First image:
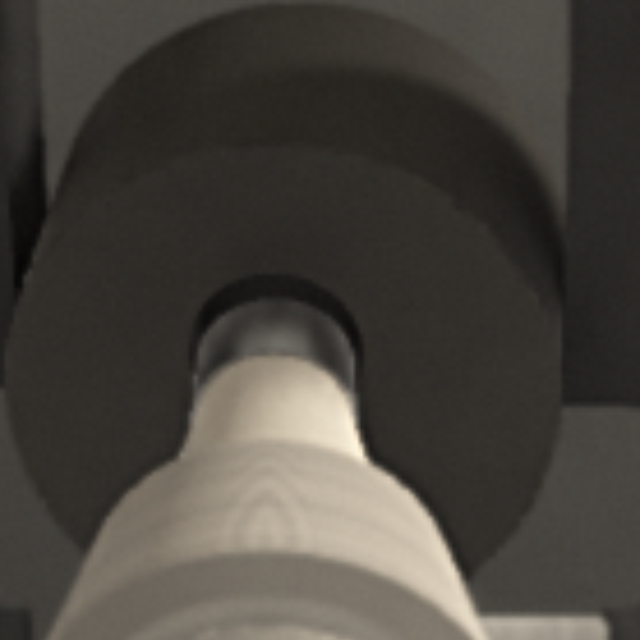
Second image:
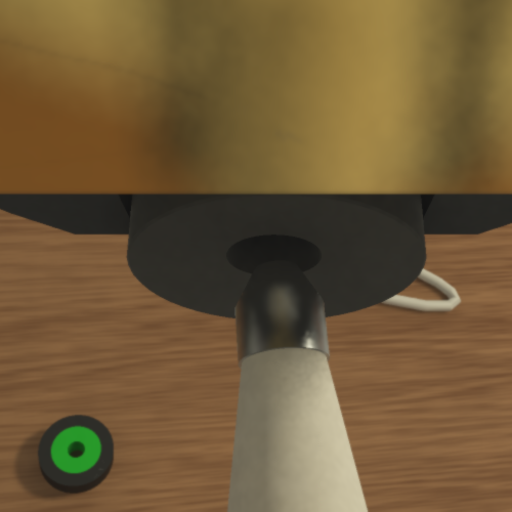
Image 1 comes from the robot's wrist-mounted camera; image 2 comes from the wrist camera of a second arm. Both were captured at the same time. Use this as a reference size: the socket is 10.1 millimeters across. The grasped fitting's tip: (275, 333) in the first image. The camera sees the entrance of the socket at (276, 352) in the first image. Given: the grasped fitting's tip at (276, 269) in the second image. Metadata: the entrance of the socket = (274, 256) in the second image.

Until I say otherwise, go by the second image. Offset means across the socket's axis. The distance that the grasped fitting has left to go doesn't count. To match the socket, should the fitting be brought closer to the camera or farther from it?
Farther

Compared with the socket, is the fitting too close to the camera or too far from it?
Too close

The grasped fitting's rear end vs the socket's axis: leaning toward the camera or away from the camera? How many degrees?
away, 1°

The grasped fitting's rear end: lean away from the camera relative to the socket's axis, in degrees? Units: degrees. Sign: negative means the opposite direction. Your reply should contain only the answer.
1
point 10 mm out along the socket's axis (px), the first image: (260, 438)
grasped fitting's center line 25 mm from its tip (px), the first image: (270, 579)
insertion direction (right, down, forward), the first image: [0.08, -0.33, 0.94]
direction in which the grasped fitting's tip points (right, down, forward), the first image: [0.00, -0.35, 0.94]
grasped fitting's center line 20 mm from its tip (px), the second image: (293, 471)
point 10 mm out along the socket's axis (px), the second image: (273, 346)
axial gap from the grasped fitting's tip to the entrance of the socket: 3 mm
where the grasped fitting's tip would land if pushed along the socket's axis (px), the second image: (276, 245)
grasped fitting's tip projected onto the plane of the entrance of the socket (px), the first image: (280, 311)
